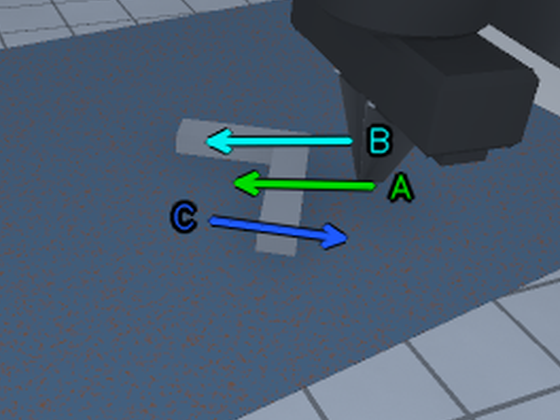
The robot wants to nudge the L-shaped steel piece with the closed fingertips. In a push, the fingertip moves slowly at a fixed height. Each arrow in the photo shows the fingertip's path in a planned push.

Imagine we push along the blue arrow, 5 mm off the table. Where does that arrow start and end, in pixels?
From (212, 220) to (342, 238)

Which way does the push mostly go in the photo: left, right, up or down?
right

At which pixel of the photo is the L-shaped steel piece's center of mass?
(263, 169)

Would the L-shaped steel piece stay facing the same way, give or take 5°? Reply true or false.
false
